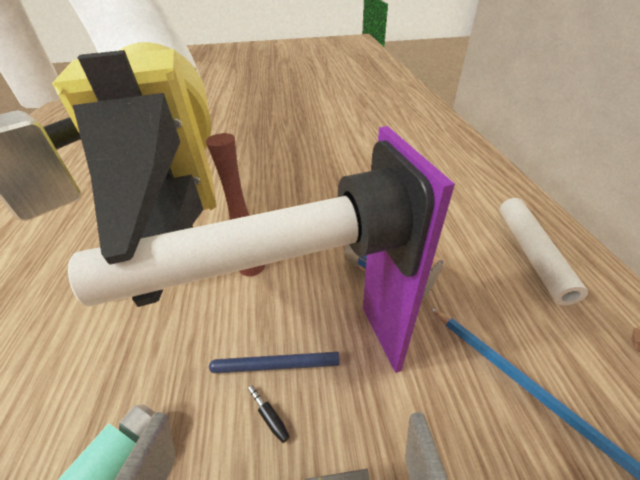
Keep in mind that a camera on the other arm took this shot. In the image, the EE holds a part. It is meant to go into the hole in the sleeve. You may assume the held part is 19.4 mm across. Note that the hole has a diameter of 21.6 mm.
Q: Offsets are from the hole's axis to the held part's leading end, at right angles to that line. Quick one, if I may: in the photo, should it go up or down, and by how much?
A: Up, 0.8 mm
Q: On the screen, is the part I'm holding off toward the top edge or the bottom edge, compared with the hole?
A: bottom
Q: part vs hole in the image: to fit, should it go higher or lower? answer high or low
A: high
